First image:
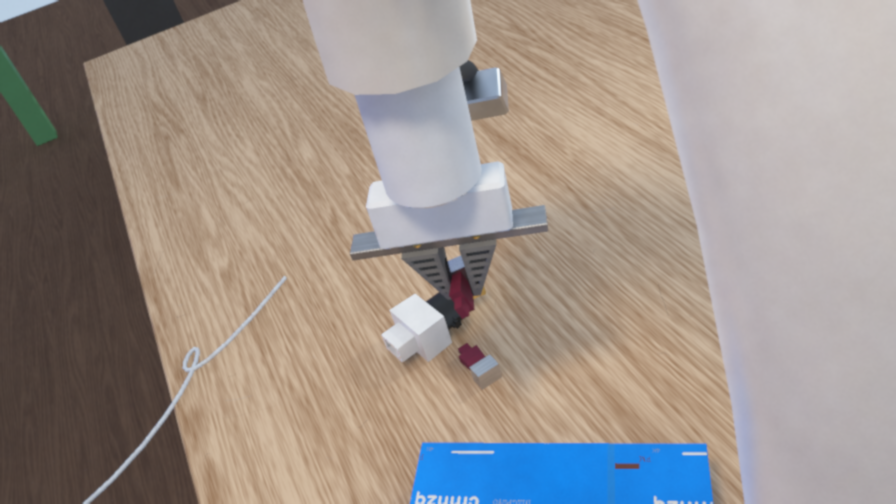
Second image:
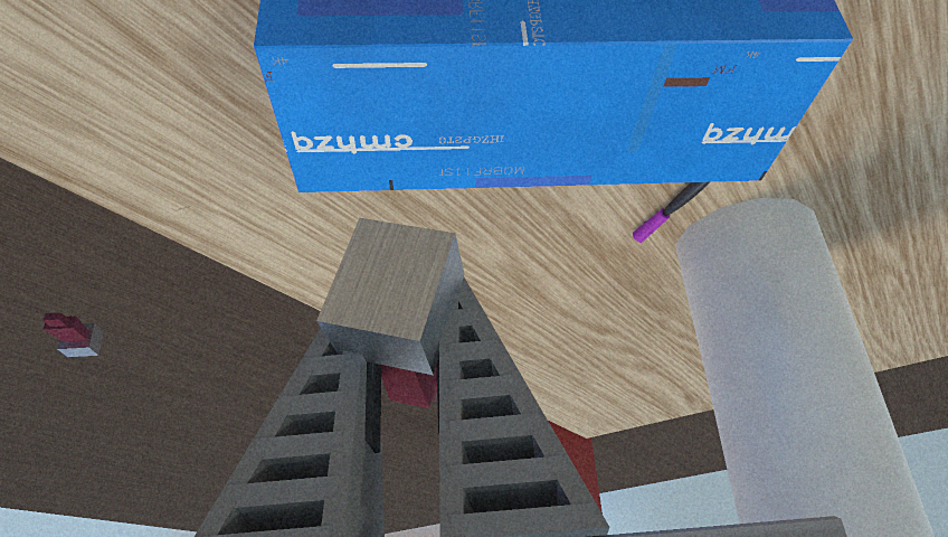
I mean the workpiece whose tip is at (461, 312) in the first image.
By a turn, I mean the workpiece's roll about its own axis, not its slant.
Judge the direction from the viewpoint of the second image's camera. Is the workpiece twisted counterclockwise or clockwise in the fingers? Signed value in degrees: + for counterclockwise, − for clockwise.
-18

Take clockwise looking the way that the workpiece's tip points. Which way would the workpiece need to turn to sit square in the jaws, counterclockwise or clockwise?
counterclockwise
